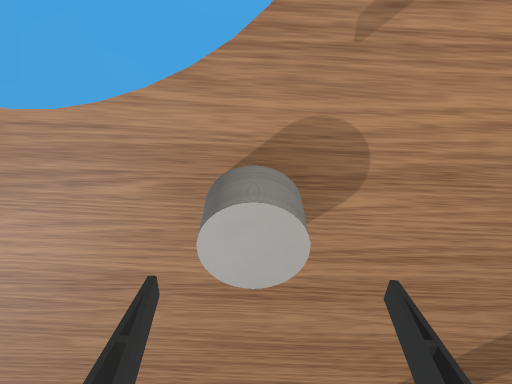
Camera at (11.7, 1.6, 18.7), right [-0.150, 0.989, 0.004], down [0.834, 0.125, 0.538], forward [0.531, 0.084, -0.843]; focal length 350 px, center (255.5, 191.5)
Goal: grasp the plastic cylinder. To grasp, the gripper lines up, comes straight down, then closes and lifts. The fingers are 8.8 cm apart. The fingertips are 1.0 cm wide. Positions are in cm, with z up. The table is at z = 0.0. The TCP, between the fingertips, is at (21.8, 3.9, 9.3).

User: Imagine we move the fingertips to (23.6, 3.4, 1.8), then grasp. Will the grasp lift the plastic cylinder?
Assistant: Yes

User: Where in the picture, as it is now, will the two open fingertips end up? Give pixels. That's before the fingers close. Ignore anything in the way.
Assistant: (179, 208) and (328, 211)
